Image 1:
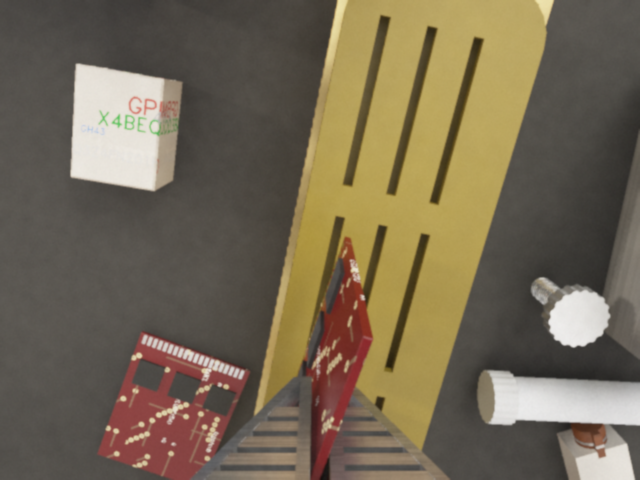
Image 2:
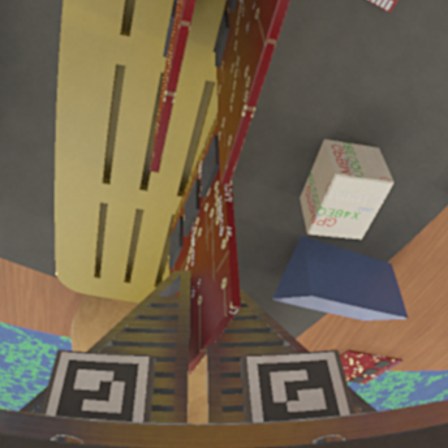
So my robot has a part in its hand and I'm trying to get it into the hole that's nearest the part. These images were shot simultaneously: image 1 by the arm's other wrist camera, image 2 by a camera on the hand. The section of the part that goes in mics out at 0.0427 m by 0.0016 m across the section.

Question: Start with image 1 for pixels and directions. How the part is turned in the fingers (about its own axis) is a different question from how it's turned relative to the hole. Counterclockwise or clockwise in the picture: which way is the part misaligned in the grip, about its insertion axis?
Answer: clockwise
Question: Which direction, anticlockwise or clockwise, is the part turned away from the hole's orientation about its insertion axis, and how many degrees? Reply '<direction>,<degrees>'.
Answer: clockwise,6
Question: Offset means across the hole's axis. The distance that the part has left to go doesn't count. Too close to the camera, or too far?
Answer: Too far.
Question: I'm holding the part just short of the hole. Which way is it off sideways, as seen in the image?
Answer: Left.
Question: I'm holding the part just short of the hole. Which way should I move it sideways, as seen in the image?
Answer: Right.
